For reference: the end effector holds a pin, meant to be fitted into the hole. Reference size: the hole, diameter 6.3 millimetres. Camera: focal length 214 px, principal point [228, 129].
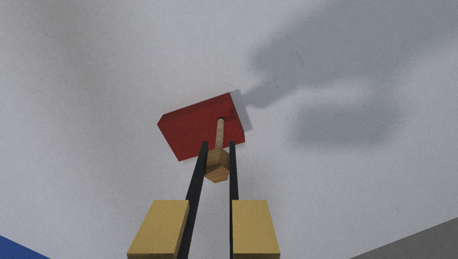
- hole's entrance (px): [220, 120]
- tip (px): [220, 121]
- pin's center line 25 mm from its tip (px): [219, 134]
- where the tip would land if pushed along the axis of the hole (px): [220, 120]
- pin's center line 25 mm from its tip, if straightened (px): [219, 134]

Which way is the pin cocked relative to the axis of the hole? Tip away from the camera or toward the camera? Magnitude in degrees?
0°

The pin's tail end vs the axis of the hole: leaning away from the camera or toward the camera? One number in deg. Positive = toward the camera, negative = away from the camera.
0

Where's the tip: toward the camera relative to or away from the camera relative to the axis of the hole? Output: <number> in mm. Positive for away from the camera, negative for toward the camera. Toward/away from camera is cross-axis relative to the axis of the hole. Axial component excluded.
-0.2
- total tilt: 0°
